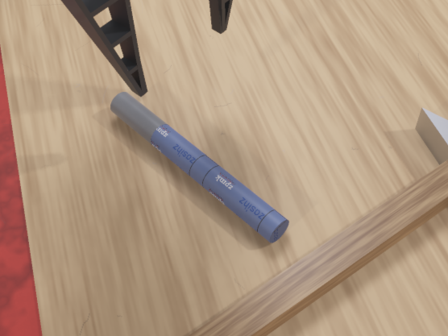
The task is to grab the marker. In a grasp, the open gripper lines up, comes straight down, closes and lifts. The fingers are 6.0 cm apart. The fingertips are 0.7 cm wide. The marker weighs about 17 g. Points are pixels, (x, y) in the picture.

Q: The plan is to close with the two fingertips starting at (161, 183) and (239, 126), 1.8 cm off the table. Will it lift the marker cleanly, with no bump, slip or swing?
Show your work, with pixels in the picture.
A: Way in: clear.
Between the pads: nothing. They close 0.2 cm short of it.
Answer: No.
